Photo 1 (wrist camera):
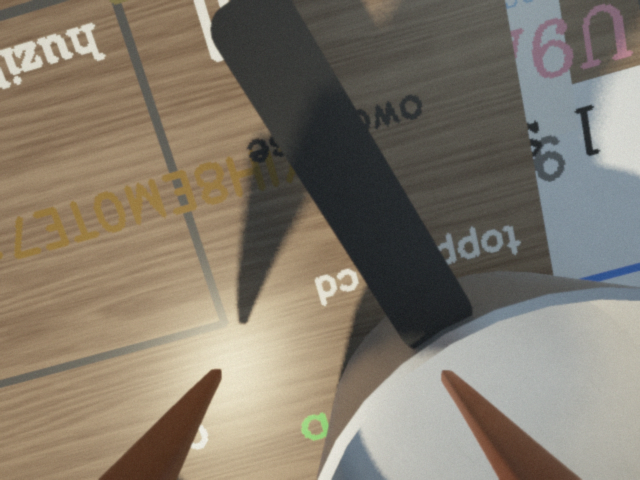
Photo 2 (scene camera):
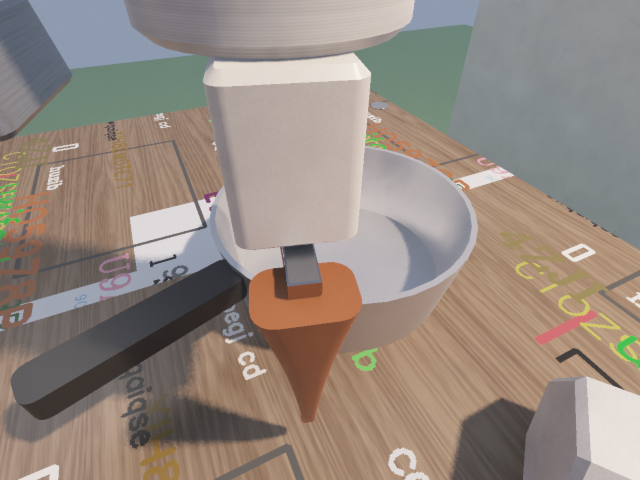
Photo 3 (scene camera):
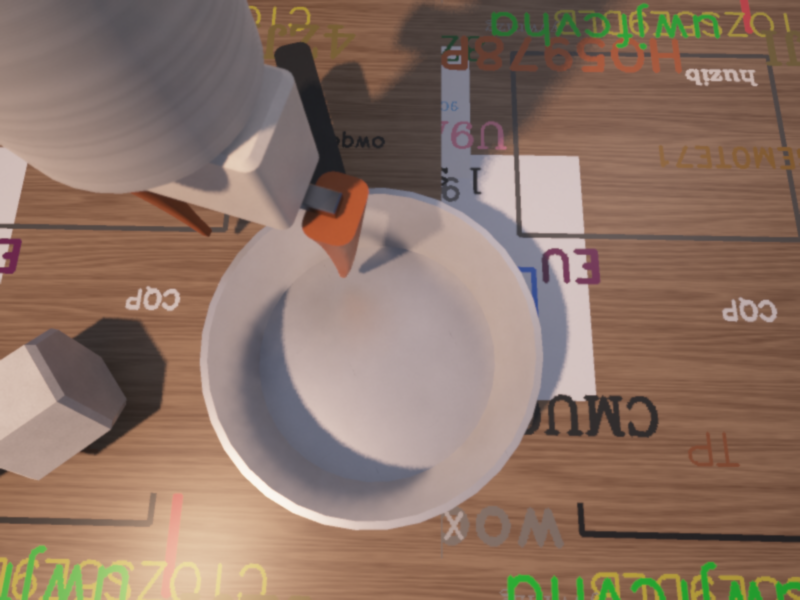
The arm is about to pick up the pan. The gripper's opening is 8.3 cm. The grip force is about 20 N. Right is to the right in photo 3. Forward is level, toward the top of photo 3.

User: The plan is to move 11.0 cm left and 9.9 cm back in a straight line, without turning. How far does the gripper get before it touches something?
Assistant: About 7.2 cm
